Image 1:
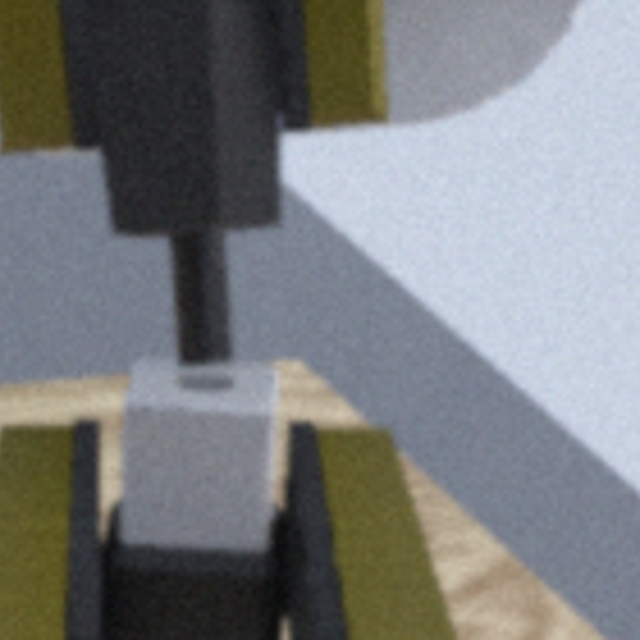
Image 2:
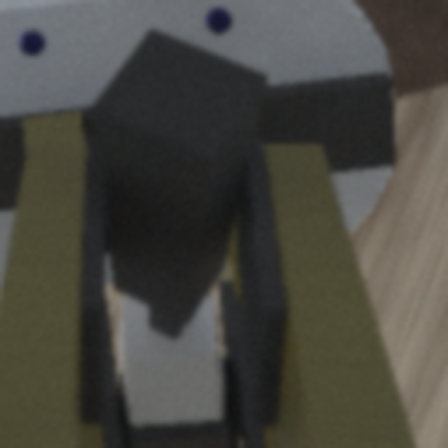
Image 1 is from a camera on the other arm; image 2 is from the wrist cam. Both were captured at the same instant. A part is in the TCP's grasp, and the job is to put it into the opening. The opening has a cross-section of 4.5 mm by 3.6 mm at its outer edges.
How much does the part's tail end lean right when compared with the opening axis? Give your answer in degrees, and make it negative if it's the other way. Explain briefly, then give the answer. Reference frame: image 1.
Tip at [206, 364]
20 mm back along its center line: [188, 101]
If it were straight, that would be at [218, 102]
The difference has a component of 30.6 px left
At about 13.44 px/mm, that's 30.6 / 13.44 = 2.3 mm
Its tail end leans asin(2.3 / 20) = 7° that way, so its tip points right
Final answer: -7
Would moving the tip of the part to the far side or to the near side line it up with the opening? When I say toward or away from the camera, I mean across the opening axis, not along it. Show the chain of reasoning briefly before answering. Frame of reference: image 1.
Image 1: tip at [206, 364], opening at [203, 382]
Image 2: tip at [166, 327], opening at [167, 321]
Let g be the gap along the axis, d the offset away from image 1's camera, and s the offset to the right in image 1
s ≈ 0.1 mm
In image 1 it looks 1.3 mm out along the axis: 0.95 g + 0.3 d = 1.3
In image 2 it looks -0.7 mm out along the axis: 0.76 g - 0.66 d + 0.03 s = -0.7
Solving: g = 0.8 mm, d = 1.9 mm
Final answer: Near side
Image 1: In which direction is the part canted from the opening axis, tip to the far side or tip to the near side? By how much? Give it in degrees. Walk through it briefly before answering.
If it were straight, the part would be seen about 73° from end-on
It's seen about 90° from end-on
Its tail end leans 90 - 73 = 17° to the far side, so its tip points to the near side
Final answer: Near side, 17°
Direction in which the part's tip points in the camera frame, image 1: [0.07, 1.00, 0.05]
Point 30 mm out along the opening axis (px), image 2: [140, 112]
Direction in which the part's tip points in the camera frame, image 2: [0.02, 0.62, 0.78]
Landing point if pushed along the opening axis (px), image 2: [166, 332]
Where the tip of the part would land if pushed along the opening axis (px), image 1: [205, 374]
